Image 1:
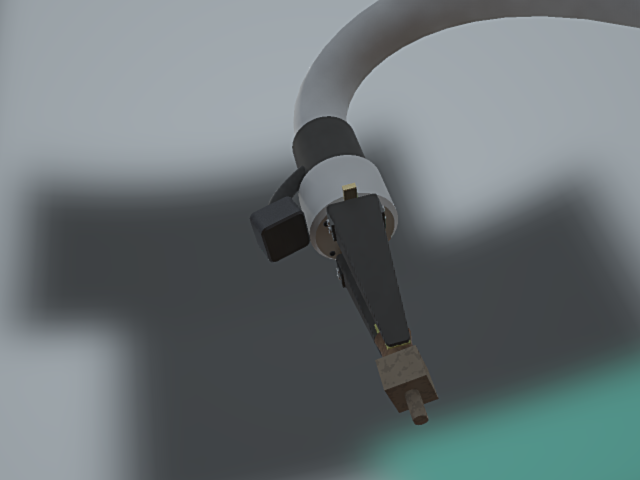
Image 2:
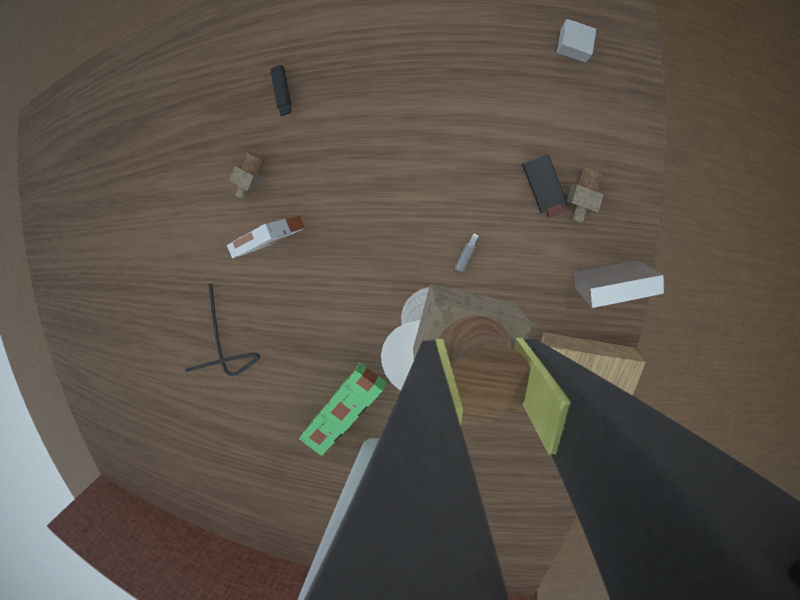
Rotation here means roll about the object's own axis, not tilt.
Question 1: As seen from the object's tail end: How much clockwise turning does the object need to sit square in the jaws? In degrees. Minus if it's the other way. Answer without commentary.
-13
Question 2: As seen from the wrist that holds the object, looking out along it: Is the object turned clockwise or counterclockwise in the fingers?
Clockwise
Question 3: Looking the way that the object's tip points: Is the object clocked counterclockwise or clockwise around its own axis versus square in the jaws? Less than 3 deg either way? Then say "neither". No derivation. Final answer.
Clockwise
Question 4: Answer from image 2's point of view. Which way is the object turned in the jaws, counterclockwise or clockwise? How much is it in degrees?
Clockwise, 13 deg
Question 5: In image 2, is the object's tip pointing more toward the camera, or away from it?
Away
